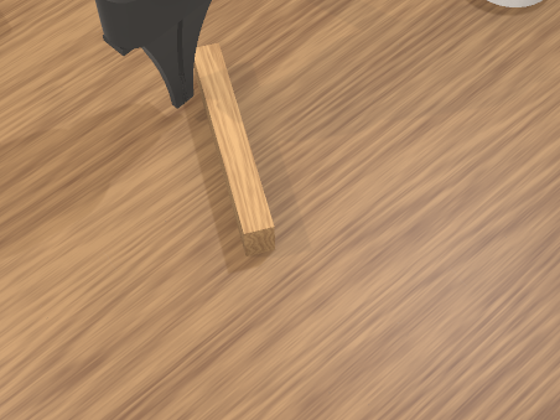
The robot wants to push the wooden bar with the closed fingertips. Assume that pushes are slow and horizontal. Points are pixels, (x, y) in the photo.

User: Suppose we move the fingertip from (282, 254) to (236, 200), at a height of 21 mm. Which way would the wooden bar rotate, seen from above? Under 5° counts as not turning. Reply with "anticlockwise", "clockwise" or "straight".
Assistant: clockwise
